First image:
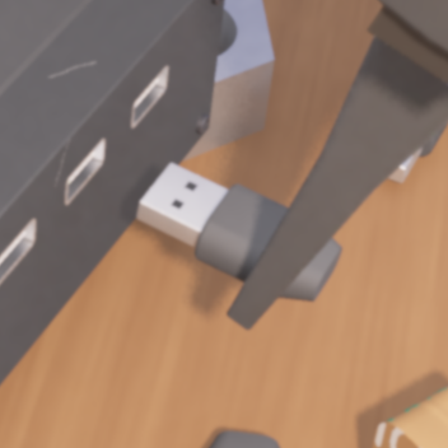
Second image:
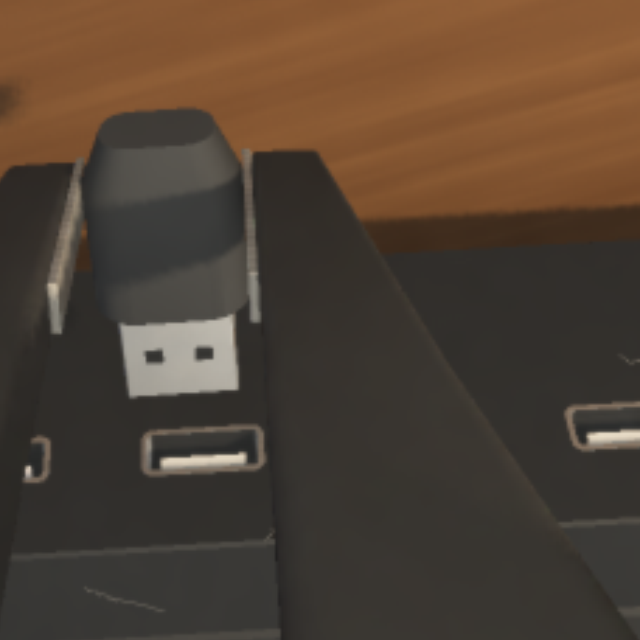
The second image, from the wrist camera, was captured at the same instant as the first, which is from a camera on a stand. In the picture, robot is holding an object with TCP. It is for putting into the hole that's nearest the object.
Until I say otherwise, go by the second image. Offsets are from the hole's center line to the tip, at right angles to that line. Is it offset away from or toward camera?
Toward
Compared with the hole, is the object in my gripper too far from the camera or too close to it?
It's too close to the camera.
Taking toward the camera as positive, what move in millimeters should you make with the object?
-0.9 mm
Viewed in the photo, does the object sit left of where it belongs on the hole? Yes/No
Yes
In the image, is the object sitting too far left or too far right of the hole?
Left
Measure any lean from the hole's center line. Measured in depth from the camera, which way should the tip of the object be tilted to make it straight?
Away from the camera
